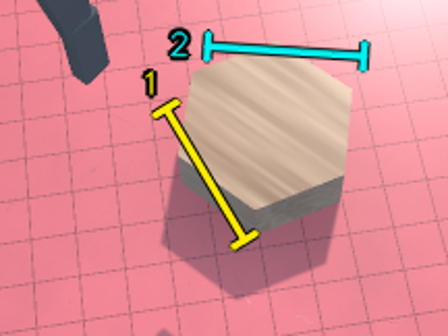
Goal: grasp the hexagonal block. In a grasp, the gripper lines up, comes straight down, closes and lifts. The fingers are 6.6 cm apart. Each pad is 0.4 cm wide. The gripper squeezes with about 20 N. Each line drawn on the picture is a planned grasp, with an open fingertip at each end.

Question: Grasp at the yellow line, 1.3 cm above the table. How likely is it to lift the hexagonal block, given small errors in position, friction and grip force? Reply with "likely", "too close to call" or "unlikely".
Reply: unlikely
